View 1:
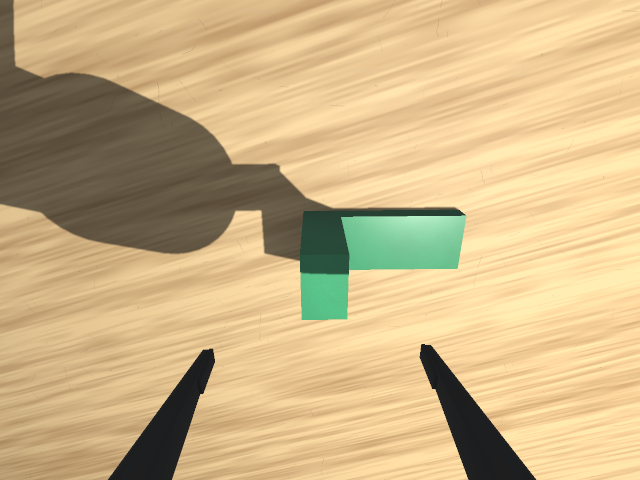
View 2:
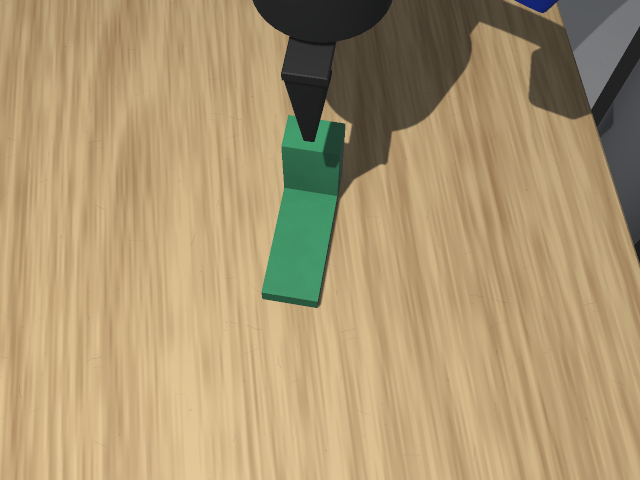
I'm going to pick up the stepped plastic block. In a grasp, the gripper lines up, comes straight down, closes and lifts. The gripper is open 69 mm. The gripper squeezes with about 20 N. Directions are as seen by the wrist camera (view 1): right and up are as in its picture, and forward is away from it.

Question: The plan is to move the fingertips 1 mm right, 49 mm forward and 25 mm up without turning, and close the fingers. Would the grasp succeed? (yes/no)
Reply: yes
